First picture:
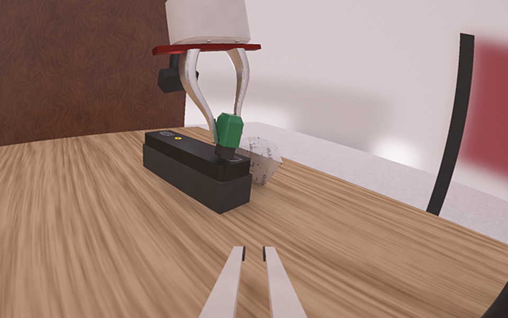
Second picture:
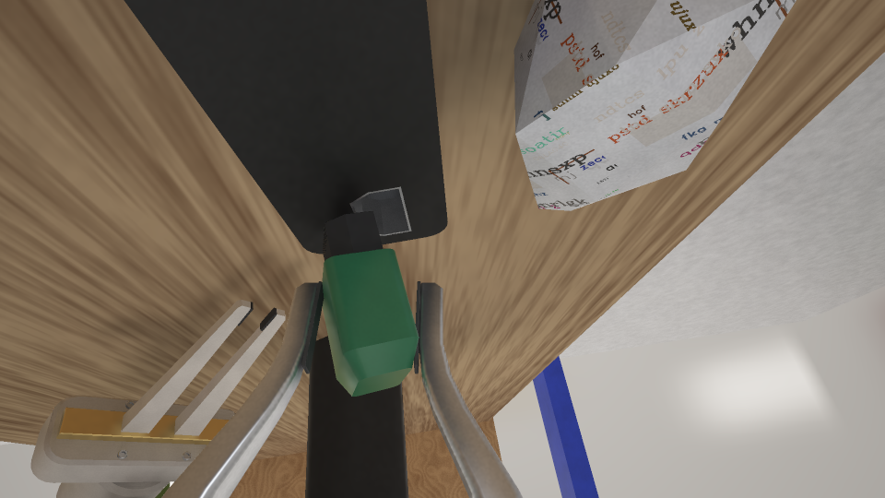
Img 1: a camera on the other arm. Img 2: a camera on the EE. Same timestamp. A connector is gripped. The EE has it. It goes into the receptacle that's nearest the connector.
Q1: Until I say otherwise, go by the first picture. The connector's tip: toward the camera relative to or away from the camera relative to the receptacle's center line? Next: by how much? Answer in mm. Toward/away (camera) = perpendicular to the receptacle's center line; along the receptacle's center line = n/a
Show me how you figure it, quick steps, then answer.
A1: The first picture: tip at (222, 156), receptacle at (229, 157)
The second picture: tip at (346, 234), receptacle at (381, 214)
Let g be the gap along the axis, d the offset away from the first picture's camera, and s the offset to the right in the first picture
s ≈ -6.8 mm
In the first picture it looks 0.9 mm out along the axis: 0.96 g + 0.29 d = 0.9
In the second picture it looks 4.3 mm out along the axis: 0.85 g - 0.42 d + 0.33 s = 4.3
Solving: g = 3.5 mm, d = -8.5 mm
Answer: Toward, 8.5 mm

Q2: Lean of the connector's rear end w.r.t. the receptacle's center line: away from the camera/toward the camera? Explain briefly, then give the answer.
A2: If it were straight, the connector would be seen about 73° from end-on
It's seen about 76° from end-on
Its rear end leans 76 - 73 = 3° away from the camera, so its tip points toward the camera
Answer: Away

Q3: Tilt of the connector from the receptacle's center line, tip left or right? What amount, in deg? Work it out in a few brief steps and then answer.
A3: Tip at (222, 156)
30 mm back along its center line: (228, 127)
If it were straight, that would be at (225, 127)
The difference has a component of 3.7 px right
At about 1.01 px/mm, that's 3.7 / 1.01 = 3.7 mm
Its rear end leans asin(3.7 / 30) = 7° that way, so its tip points left
Answer: Left, 7 degrees

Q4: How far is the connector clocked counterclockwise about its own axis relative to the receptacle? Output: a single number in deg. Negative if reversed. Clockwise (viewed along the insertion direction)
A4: -18
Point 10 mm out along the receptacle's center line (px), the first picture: (230, 148)
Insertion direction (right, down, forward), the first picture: [-0.10, 0.95, 0.29]
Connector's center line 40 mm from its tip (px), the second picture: (377, 370)
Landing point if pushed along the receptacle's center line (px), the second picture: (345, 223)
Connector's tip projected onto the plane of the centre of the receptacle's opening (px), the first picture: (222, 159)

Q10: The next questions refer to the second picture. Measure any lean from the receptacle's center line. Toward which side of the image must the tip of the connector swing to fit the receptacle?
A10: Right

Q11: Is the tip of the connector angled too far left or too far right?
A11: Too far left
